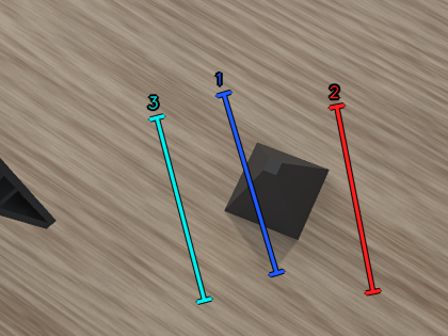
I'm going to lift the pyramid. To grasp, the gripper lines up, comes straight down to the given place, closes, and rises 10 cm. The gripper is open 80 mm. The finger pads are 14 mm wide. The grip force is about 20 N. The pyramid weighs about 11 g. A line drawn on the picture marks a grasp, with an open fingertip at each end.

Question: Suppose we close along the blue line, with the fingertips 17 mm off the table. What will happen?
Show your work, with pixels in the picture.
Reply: Open fingertips: (223, 94) and (276, 273)
Way in: clear.
The fingers overlap it by 10 mm from their tips.
They meet a corner or a slope.
That's too steep for friction to hold.
Answer: It slips out of the fingers as they lift.
